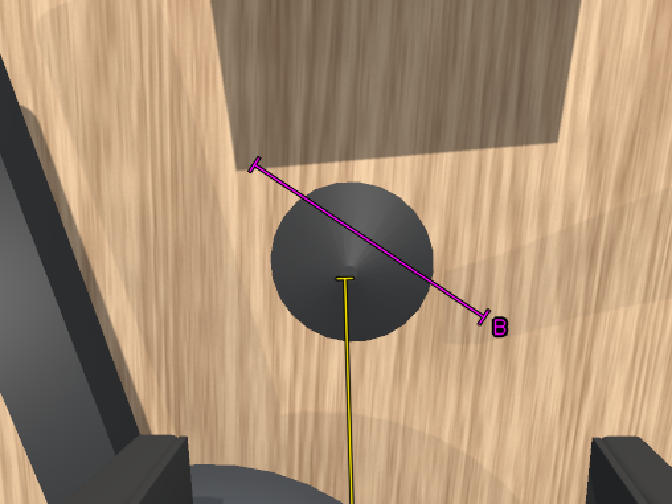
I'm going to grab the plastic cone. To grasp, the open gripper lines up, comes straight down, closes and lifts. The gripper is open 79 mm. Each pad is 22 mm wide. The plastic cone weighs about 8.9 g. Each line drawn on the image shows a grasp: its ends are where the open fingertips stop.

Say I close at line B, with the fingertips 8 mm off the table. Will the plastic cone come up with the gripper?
No.
